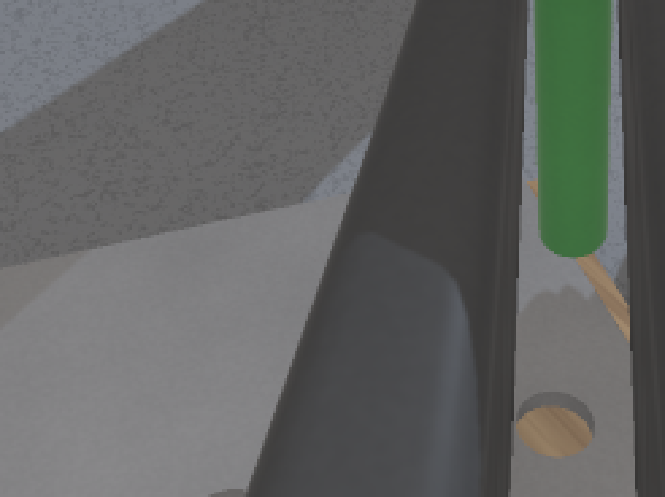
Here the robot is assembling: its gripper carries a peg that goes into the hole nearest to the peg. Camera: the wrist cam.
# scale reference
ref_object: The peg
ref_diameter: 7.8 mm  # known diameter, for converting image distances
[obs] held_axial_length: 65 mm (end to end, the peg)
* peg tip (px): (573, 229)
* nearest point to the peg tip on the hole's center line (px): (582, 229)
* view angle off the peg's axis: 40°
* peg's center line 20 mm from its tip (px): (573, 100)
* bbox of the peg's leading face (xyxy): [538, 202, 607, 257]
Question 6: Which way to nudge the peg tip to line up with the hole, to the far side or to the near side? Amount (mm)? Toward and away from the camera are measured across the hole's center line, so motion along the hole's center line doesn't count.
0.2 mm to the far side
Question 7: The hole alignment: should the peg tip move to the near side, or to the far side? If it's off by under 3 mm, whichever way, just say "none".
none
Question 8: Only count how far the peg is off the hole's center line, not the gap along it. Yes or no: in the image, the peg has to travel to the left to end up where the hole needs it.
No
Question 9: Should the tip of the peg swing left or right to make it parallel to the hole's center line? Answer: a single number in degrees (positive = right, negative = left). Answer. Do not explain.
-5
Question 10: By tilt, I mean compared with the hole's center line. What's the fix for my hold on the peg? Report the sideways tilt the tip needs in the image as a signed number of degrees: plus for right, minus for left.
-5°
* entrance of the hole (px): (555, 423)
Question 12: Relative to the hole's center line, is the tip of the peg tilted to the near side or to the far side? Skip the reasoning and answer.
far side
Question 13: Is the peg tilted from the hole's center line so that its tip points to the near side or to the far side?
far side
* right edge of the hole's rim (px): (594, 429)
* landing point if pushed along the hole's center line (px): (546, 423)
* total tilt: 11°
